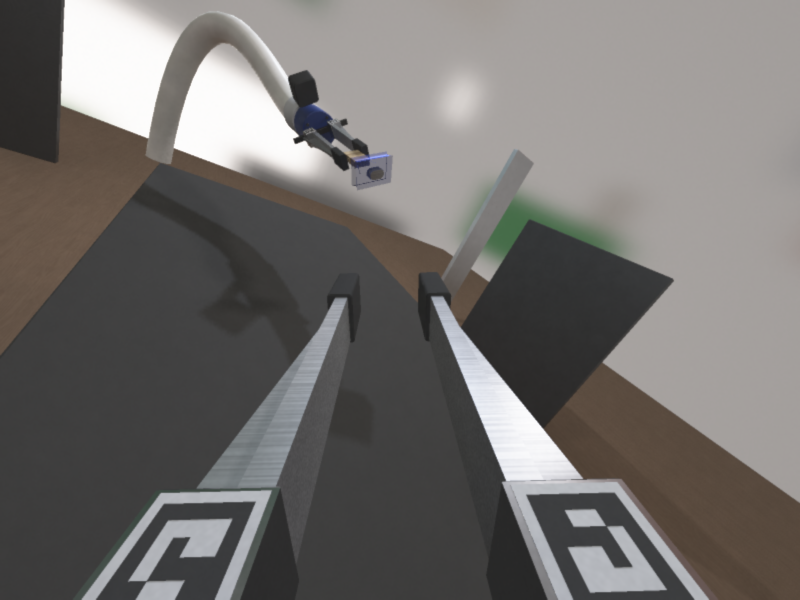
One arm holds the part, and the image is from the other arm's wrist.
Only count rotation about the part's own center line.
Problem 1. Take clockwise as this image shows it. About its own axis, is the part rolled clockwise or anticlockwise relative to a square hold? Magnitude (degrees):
13 degrees clockwise

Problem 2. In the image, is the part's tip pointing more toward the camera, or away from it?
Toward

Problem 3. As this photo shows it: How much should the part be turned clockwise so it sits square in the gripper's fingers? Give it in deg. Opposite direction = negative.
-13
